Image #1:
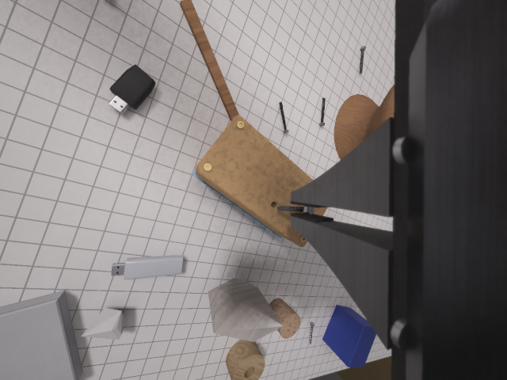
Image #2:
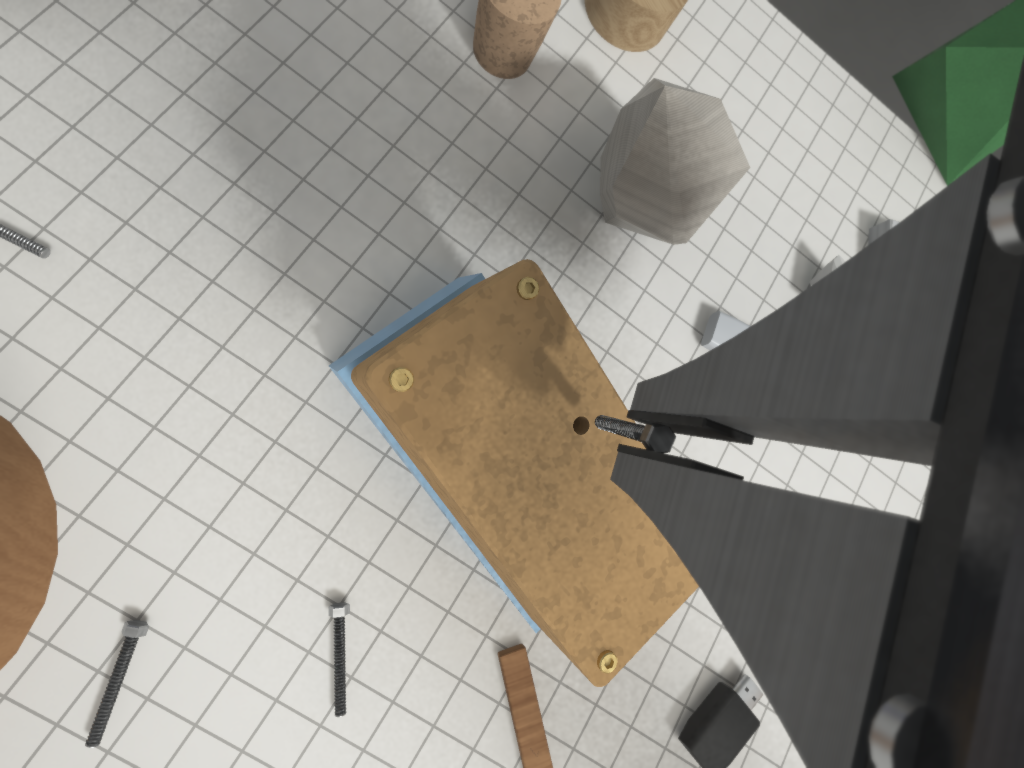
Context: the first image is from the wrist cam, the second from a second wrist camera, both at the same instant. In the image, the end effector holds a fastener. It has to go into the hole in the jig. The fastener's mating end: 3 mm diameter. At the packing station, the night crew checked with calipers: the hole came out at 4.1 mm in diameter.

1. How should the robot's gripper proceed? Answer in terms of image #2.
Tilt the fastener's tail end 2.6° toward the top of the picture and 9.7° away from the viewer, pivoting on its tip. Move the fastener 1.5 mm toward the bottom of the picture. Then push it straight in.
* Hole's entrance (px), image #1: (273, 204)
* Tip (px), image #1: (278, 208)
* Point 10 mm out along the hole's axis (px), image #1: (281, 206)
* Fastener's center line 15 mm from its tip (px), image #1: (295, 208)
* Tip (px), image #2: (601, 421)
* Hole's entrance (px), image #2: (581, 425)
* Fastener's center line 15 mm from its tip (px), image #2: (631, 430)
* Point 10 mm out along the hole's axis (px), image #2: (605, 430)
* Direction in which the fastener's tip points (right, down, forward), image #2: [-0.20, -0.03, 0.98]
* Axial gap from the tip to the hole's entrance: 7.3 mm
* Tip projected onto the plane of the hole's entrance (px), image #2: (583, 419)
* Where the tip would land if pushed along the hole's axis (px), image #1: (273, 206)
